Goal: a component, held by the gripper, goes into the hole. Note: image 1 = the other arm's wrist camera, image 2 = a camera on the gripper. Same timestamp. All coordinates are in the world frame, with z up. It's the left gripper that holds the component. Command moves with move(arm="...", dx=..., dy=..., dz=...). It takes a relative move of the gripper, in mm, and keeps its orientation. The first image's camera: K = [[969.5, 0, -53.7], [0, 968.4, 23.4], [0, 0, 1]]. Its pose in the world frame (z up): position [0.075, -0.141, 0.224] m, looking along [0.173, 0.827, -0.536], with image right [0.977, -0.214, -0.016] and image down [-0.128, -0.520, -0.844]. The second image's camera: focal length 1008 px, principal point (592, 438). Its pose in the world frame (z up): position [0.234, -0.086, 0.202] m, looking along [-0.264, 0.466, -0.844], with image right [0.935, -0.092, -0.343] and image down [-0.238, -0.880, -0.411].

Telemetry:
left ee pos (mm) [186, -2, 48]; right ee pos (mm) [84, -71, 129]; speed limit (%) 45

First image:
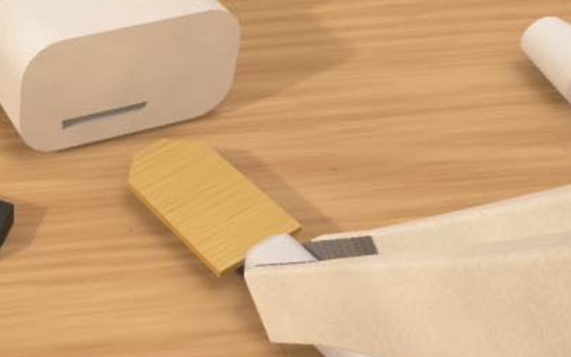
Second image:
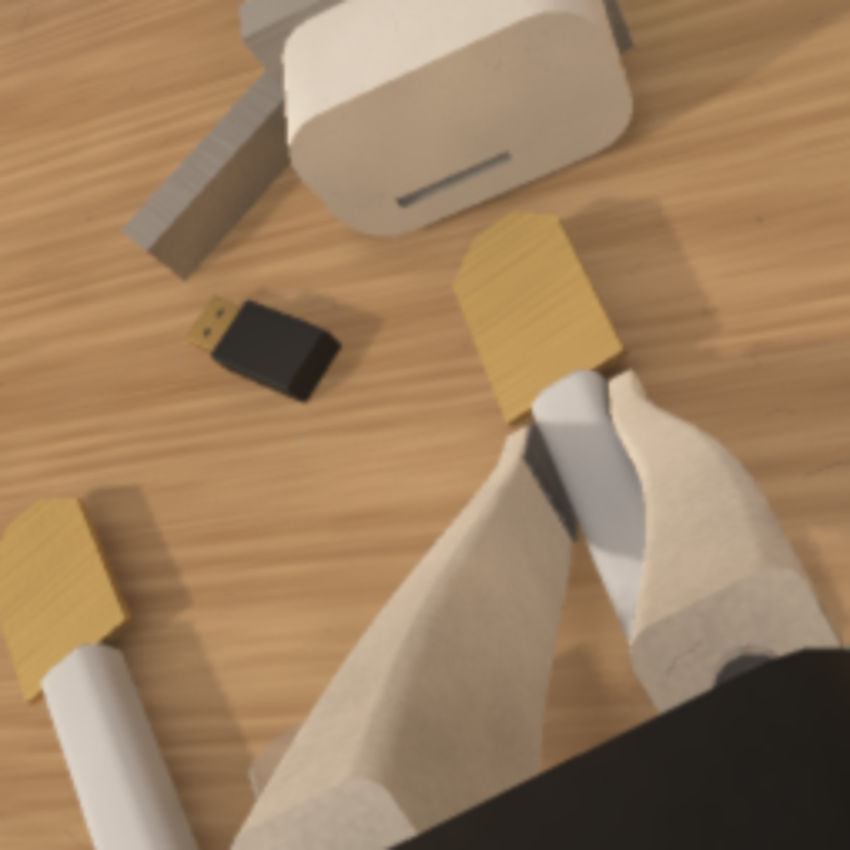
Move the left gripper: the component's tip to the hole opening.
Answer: move(arm="left", dx=-8, dy=14, dz=2)
